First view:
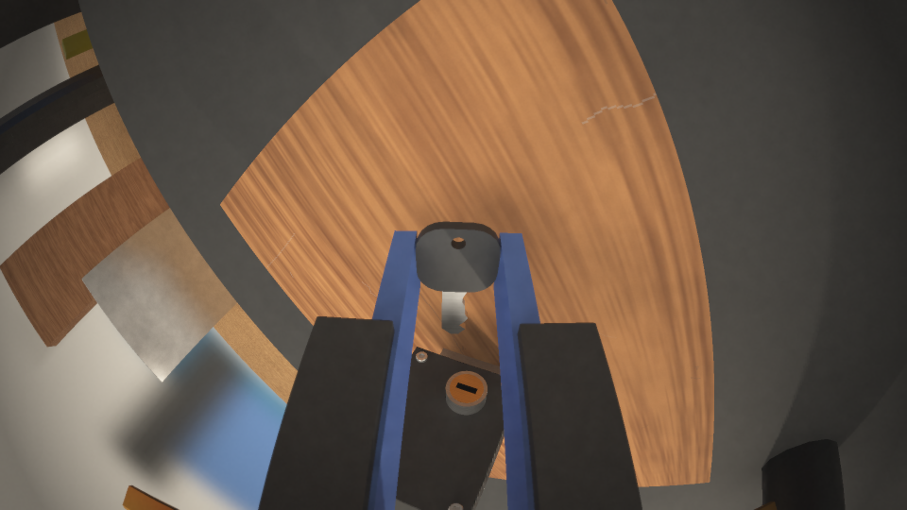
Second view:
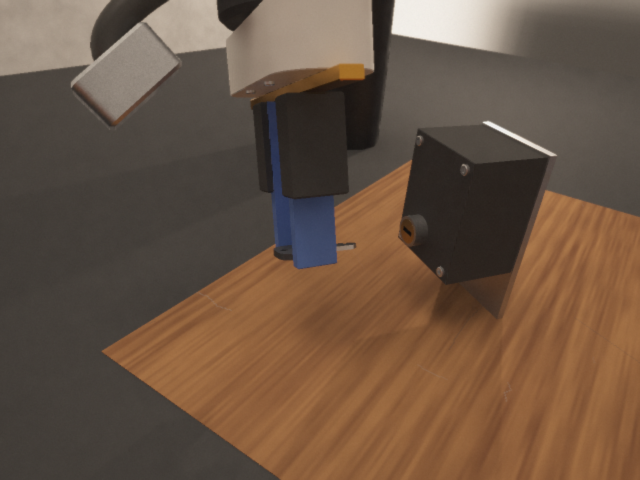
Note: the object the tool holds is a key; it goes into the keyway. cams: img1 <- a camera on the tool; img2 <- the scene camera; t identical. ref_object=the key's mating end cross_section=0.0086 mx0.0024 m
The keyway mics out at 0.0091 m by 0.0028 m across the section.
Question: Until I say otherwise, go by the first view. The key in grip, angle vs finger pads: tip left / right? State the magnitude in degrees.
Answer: 1 degree left

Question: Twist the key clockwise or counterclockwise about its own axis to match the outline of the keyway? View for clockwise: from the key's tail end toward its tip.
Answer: clockwise

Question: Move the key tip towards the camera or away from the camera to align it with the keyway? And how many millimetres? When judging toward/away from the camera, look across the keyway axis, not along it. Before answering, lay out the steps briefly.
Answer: The first view: tip at (454, 331), keyway at (466, 388)
The second view: tip at (355, 244), keyway at (407, 231)
Let g be the gap along the axis, d the offset away from the first view's camera, and s the offset to the right in the first view
s ≈ -5.8 mm
In the first view it looks 19.7 mm out along the axis: 0.49 g + 0.87 d + 0.03 s = 19.7
In the second view it looks 29.0 mm out along the axis: 0.86 g + 0.12 d + 0.5 s = 29.0
Solving: g = 36.8 mm, d = 2.1 mm
=> 2.1 mm towards

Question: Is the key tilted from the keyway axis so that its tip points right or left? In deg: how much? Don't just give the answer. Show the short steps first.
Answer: Tip at (454, 331)
30 mm back along its center line: (457, 268)
If it were straight, that would be at (455, 266)
The difference has a component of 2.0 px right
At about 3.43 px/mm, that's 2.0 / 3.43 = 0.6 mm
Its tail end leans asin(0.6 / 30) = 1° that way, so its tip points left
=> 1 degree left

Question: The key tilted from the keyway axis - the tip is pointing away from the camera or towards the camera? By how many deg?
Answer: 1 degree away
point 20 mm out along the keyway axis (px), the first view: (468, 363)
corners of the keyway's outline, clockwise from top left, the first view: (458, 382), (477, 389), (475, 394), (455, 387)
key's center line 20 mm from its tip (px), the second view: (321, 248)
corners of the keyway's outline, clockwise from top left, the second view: (403, 225), (411, 233), (410, 237), (403, 229)
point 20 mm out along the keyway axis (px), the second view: (377, 235)
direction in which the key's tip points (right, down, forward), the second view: [0.93, -0.10, 0.34]
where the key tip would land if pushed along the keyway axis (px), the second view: (412, 236)
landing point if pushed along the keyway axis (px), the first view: (453, 383)

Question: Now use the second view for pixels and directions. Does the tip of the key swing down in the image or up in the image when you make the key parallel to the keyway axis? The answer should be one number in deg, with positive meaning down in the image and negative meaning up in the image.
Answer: -1

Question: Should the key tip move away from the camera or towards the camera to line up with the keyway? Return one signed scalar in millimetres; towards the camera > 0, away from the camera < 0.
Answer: -5.1

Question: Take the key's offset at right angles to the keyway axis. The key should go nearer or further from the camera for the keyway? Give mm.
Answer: Further, 5.1 mm.
